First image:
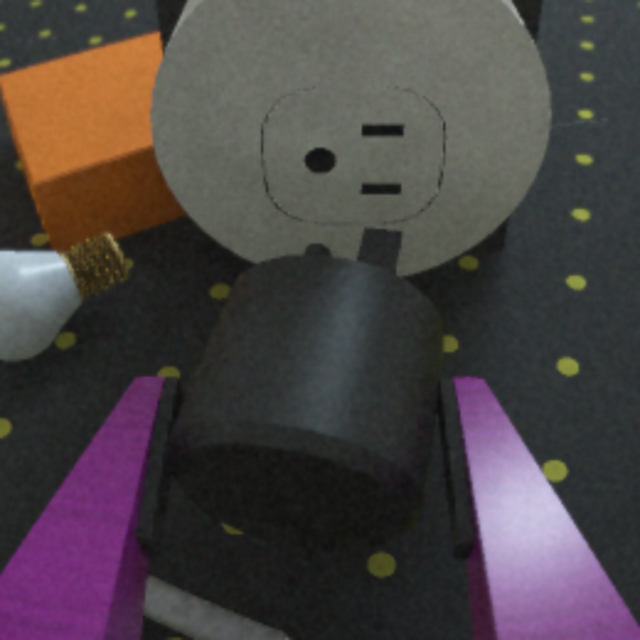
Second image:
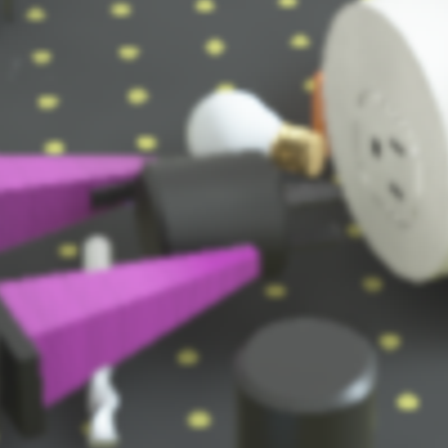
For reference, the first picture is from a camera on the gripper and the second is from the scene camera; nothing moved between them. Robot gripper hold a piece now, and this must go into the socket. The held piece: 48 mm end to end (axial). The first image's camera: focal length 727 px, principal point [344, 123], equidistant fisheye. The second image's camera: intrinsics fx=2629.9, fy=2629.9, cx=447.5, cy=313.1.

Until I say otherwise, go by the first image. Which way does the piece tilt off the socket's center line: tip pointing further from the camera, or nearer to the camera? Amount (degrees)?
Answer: 0°
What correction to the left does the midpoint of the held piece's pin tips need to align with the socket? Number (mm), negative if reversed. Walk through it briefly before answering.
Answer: Tip at [352, 255], socket at [353, 160]
Gap along the axis ≈ 14.7 mm
Pushed straight in, it lands at [351, 201]
Its miss has a component of 3.7 px to the left
Scale that way ≈ 5.5 px/mm
Offset = 3.7 / 5.5 = 0.7 mm
=> -0.7
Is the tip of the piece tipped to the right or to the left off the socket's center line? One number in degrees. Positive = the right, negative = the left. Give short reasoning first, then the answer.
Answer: Tip at [352, 255]
30 mm back along its center line: [316, 396]
If it were straight, that would be at [356, 399]
The difference has a component of 40.1 px to the left
At about 7.13 px/mm, that's 40.1 / 7.13 = 5.6 mm
Its rear end leans asin(5.6 / 30) = 11° that way, so its tip points to the right
=> +11
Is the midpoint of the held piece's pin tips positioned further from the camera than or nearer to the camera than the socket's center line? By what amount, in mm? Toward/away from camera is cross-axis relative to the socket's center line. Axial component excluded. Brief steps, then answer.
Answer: The first image: tip at [352, 255], socket at [353, 160]
The second image: tip at [333, 203], socket at [386, 158]
Let g be the gap along the axis, d the offset away from the first image's camera, and s the offset to the right in the first image
s ≈ -0.7 mm
In the first image it looks 16.2 mm out along the axis: 0.58 g + 0.81 d = 16.2
In the second image it looks 15.8 mm out along the axis: 0.91 g + 0.23 d - 0.34 s = 15.8
Solving: g = 14.7 mm, d = 9.5 mm
=> further, 9.5 mm
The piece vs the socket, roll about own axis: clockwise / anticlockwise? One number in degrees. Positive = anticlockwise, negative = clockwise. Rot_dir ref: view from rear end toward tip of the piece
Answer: 0
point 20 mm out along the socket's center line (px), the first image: [356, 234]
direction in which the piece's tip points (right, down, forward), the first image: [0.18, -0.53, 0.83]
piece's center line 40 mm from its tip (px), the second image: [177, 224]
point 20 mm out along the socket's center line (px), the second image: [315, 176]
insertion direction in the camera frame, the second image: [0.87, -0.25, 0.42]
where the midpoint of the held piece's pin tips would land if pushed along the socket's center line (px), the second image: [385, 189]
